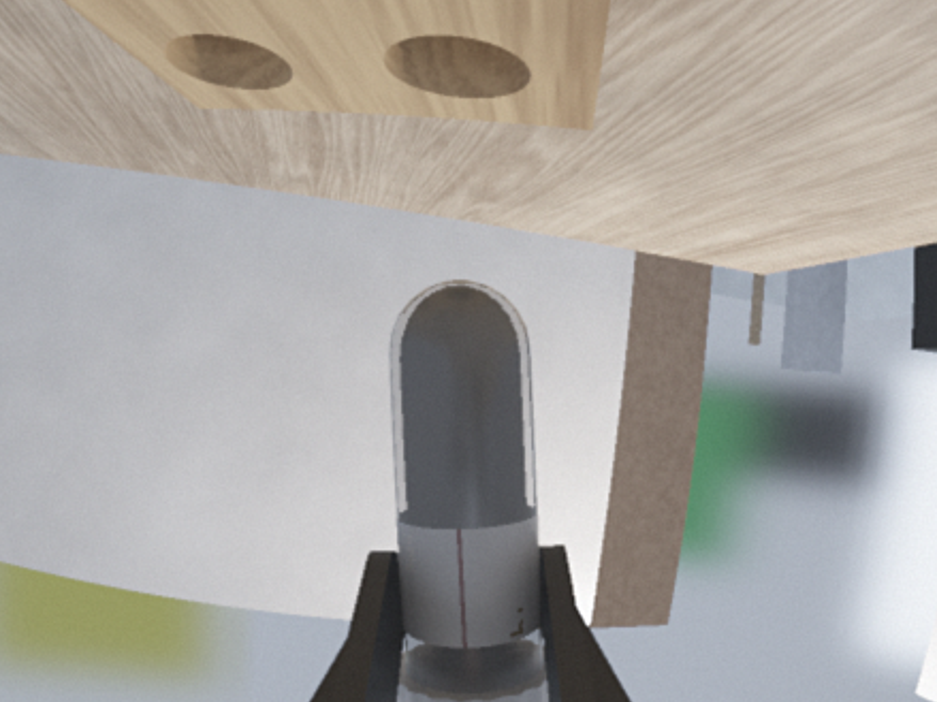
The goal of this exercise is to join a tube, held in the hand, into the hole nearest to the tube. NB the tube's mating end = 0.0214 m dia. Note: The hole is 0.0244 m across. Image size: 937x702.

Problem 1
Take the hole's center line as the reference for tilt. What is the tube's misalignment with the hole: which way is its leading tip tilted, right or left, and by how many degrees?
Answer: Left, 9.3 degrees
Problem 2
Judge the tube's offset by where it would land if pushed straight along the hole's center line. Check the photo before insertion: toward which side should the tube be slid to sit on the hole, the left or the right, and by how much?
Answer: The left, 4 mm
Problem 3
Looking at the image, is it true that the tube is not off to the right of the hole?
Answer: No
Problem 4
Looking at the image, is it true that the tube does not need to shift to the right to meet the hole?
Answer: Yes
